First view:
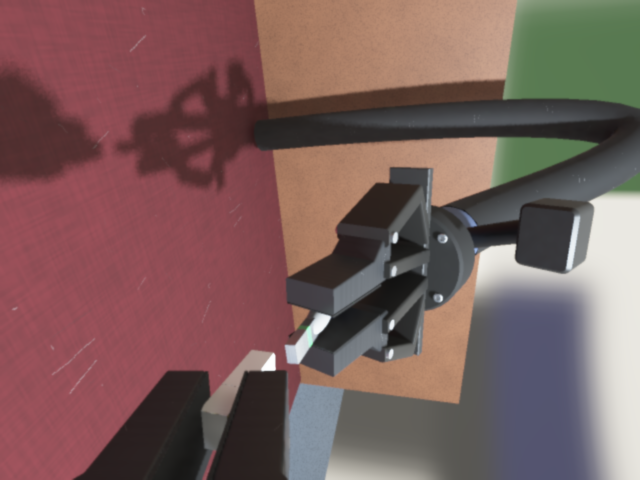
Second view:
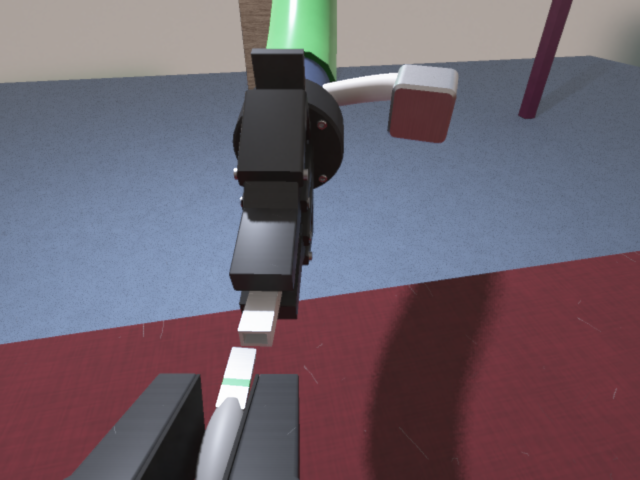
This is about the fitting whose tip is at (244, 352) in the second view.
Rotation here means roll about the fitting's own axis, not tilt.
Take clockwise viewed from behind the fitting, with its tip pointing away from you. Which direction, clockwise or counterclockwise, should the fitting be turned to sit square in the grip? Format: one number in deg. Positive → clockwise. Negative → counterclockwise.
-6
